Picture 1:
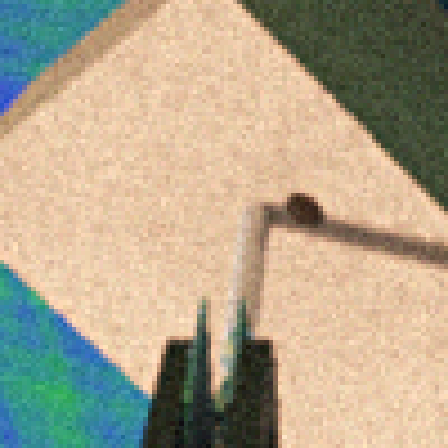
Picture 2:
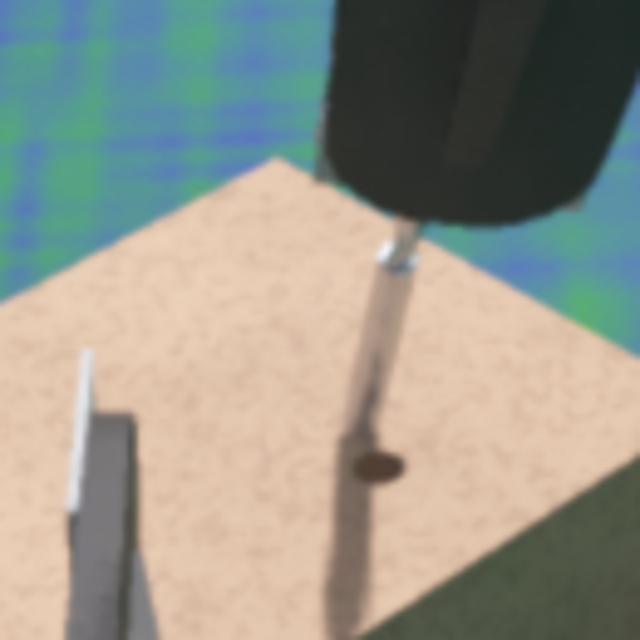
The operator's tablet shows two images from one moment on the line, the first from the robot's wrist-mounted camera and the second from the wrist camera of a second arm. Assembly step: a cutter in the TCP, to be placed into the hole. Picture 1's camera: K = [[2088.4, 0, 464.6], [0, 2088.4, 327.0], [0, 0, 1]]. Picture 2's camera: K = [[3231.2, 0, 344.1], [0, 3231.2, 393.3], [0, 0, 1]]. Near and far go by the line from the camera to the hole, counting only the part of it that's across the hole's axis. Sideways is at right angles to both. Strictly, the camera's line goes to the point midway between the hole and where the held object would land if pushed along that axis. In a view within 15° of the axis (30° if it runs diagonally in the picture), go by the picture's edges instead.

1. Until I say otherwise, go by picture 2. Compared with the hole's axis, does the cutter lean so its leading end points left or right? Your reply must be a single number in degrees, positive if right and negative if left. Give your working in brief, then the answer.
Leading end at (360, 422)
20 mm back along its center line: (392, 285)
If it were straight, that would be at (349, 216)
The difference has a component of 39.1 px right
At about 13.06 px/mm, that's 39.1 / 13.06 = 3.0 mm
Its back end leans asin(3.0 / 20) = 9° that way, so its leading end points left
Answer: -9
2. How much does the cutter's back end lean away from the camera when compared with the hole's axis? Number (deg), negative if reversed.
-22
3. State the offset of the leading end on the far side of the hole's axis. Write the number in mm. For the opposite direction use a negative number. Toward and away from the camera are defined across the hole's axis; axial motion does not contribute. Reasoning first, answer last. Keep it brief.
Picture 2: leading end at (360, 422), hole at (379, 467)
Picture 1: leading end at (257, 215), hole at (304, 209)
Let g be the gap along the axis, d the offset away from picture 2's camera, and s the offset to the right in picture 2
s ≈ -1.3 mm
In picture 2 it looks 3.8 mm out along the axis: 0.79 g + 0.62 d = 3.8
In picture 1 it looks -3.8 mm across the axis (right is positive): -0.85 d - 0.53 s = -3.8
Solving: g = 0.7 mm, d = 5.3 mm
Answer: 5.3
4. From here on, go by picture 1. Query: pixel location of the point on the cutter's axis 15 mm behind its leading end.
(246, 292)
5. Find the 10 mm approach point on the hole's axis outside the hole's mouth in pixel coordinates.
(264, 270)
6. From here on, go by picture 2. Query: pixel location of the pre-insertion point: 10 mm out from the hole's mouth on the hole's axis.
(374, 367)
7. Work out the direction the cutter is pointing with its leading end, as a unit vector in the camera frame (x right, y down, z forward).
[-0.12, 0.53, 0.84]
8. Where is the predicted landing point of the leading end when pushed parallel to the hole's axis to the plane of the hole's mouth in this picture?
(360, 428)
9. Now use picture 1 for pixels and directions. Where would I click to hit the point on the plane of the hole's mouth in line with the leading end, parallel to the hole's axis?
(259, 211)
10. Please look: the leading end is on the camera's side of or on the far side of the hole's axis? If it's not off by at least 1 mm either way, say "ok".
Far side
